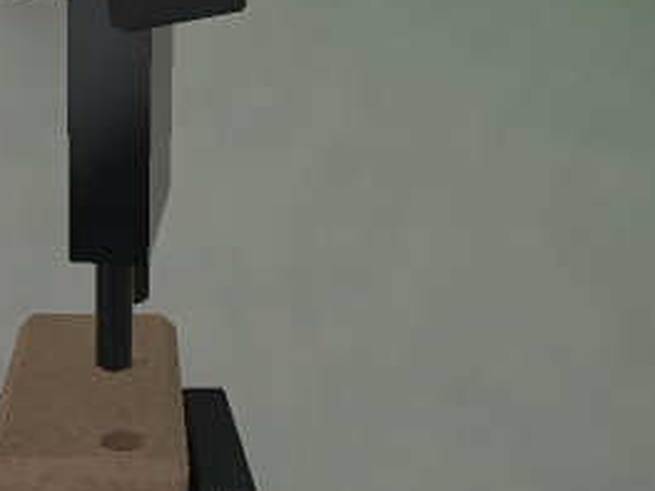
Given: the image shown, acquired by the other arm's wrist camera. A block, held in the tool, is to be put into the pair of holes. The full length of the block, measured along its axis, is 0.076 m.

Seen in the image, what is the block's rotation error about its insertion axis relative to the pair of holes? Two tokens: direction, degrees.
clockwise 5
